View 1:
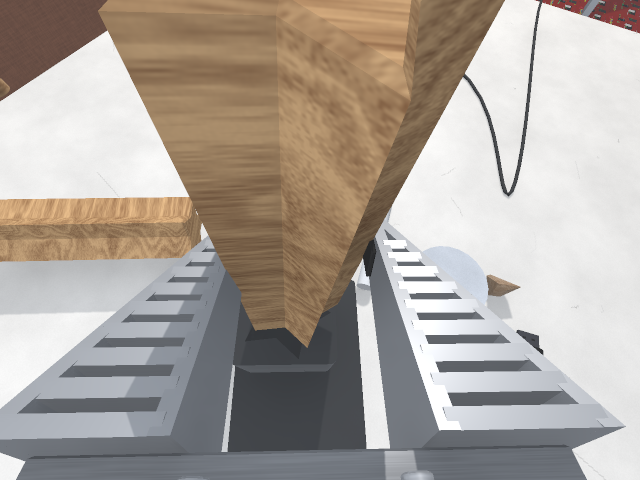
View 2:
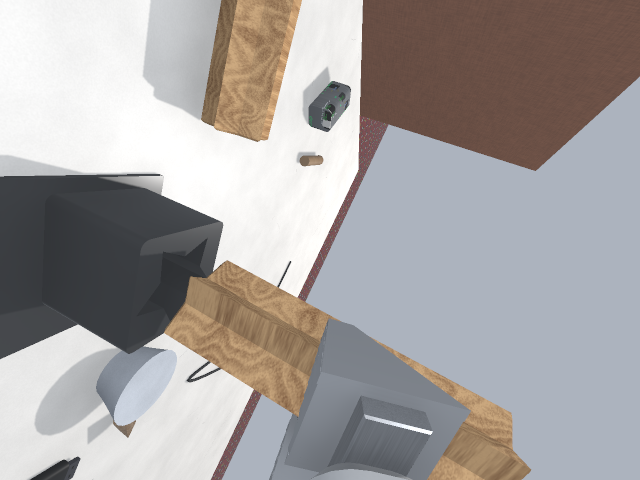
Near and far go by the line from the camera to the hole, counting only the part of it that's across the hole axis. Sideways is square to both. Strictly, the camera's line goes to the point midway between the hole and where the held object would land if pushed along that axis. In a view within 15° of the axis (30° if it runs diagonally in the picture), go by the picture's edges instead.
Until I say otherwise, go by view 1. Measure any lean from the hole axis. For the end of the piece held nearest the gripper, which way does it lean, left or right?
right
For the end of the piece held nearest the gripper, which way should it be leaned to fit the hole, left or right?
left
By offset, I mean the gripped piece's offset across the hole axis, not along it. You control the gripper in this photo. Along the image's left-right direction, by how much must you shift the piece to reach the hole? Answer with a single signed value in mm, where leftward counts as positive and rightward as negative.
+5 mm
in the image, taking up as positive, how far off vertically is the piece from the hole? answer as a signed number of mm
+2 mm
